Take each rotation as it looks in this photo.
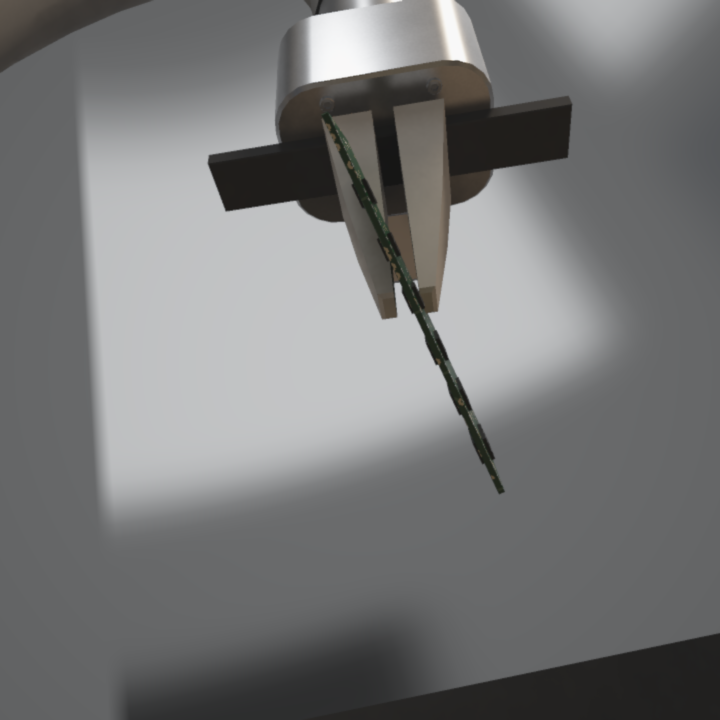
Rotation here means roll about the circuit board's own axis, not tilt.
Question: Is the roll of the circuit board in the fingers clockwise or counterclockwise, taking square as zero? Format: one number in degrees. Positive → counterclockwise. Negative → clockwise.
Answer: 17
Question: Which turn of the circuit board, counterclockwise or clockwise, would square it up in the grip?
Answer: Clockwise
